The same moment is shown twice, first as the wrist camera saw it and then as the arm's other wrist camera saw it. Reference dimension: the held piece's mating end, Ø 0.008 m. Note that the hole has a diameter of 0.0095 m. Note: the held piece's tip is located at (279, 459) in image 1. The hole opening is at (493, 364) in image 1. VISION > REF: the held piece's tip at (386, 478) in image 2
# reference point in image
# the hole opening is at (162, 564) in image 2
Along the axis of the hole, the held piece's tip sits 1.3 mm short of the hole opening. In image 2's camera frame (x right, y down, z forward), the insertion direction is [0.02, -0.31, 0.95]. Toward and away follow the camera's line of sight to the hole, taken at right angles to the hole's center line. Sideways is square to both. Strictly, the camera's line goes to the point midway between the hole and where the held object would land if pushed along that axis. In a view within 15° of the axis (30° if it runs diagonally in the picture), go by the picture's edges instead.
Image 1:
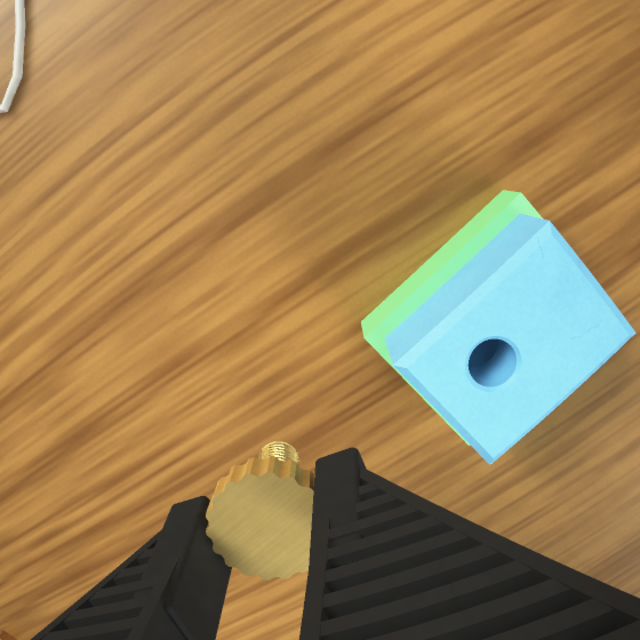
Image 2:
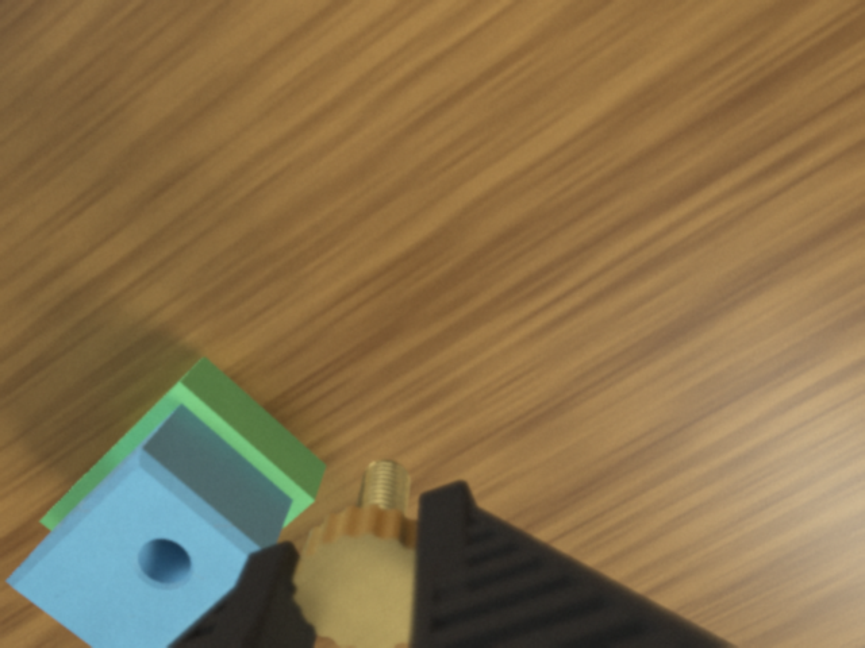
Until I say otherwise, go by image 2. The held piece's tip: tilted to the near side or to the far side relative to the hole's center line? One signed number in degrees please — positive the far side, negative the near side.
-3

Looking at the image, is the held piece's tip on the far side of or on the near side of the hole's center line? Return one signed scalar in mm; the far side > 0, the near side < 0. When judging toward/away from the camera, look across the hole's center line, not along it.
-33.0

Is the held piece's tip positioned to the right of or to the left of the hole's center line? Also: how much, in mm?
right, 29.3 mm

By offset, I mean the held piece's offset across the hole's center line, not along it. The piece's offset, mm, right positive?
29.3 mm
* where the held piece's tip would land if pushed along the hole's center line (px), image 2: (387, 474)
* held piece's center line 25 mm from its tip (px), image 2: (368, 585)
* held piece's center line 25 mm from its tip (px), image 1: (268, 523)
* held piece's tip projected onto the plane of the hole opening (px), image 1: (279, 456)
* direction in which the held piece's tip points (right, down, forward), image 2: [0.04, -0.36, 0.93]
